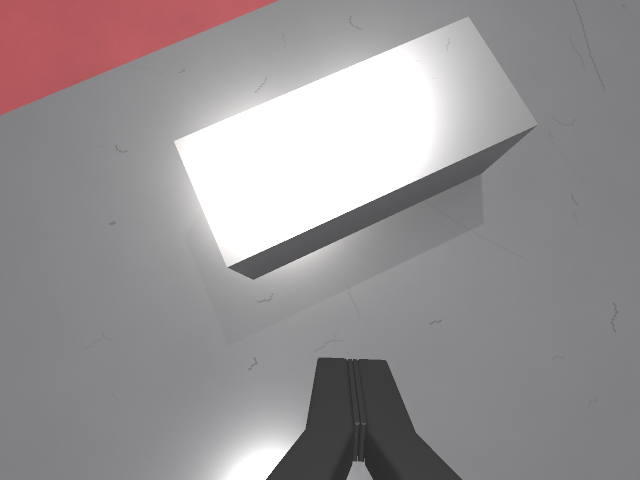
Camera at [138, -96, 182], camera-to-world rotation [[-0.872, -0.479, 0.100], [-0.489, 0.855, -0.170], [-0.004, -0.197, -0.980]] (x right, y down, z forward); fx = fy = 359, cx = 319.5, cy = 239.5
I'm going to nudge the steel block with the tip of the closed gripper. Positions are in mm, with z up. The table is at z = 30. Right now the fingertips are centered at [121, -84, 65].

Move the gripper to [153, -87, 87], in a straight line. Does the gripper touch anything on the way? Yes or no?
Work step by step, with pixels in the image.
Path of the gripper's tip: [351, 374] to [254, 312]
Height above the table: 35 mm to 57 mm
Nothing is in the way.
Answer: No

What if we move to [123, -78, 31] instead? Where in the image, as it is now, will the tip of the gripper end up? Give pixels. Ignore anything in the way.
[333, 369]

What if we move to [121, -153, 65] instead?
[446, 189]

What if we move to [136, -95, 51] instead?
[325, 315]

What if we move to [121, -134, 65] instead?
[422, 237]
